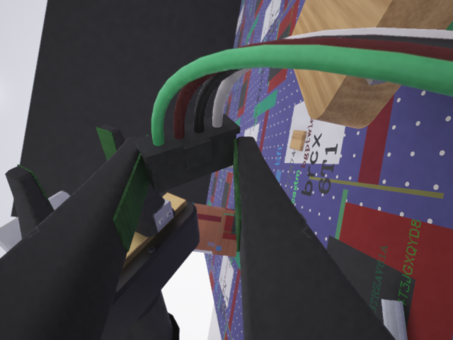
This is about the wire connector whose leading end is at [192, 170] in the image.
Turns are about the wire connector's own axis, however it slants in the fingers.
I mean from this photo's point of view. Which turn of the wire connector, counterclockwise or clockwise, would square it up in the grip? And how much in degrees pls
31° clockwise

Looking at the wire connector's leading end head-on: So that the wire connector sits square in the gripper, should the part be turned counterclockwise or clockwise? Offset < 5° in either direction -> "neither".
Counterclockwise

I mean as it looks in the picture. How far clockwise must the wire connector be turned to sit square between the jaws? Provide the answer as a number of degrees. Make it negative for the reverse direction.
31

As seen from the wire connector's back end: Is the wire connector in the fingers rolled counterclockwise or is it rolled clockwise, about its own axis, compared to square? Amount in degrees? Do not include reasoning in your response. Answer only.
31° counterclockwise
